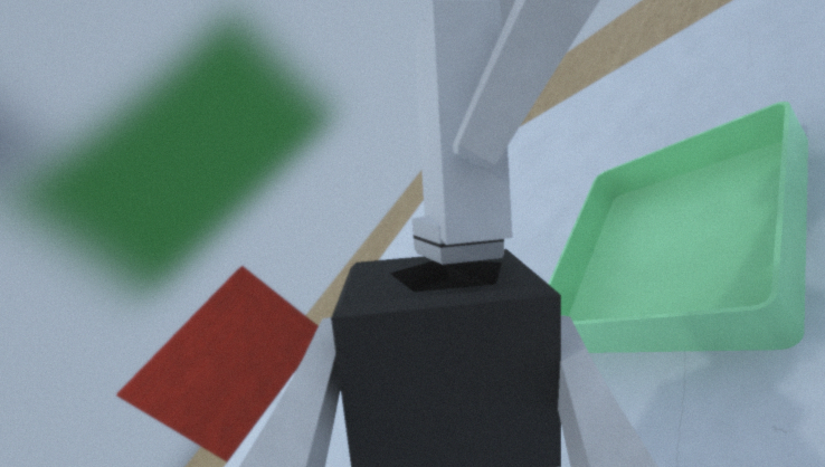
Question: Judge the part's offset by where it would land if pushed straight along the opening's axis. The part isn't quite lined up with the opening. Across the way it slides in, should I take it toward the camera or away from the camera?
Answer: toward
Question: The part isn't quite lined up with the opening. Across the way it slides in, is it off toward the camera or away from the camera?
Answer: away
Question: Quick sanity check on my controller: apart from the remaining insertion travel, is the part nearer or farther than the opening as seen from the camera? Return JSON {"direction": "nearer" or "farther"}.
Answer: {"direction": "farther"}
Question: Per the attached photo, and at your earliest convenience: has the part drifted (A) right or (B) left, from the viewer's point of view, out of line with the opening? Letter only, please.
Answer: A
